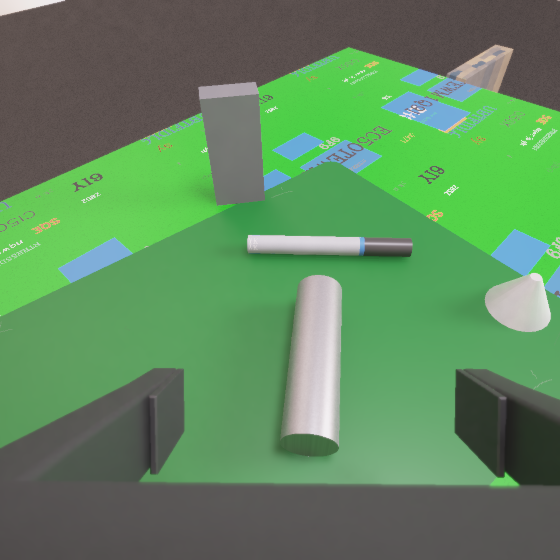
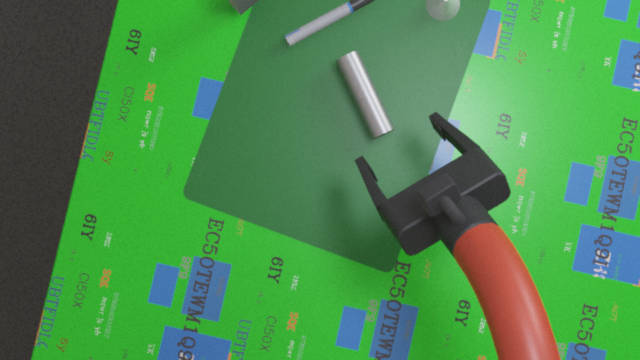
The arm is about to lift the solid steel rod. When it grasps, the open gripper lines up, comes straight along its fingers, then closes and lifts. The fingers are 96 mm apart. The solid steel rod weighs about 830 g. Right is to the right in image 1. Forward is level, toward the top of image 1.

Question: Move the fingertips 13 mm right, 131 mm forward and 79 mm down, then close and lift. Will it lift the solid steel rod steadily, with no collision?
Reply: No

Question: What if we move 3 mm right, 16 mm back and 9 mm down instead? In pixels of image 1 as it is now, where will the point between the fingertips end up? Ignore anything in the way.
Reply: [327, 454]

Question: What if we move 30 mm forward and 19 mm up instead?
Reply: [316, 300]

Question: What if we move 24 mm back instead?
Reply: [324, 469]

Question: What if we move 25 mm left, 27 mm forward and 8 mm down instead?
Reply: [253, 348]
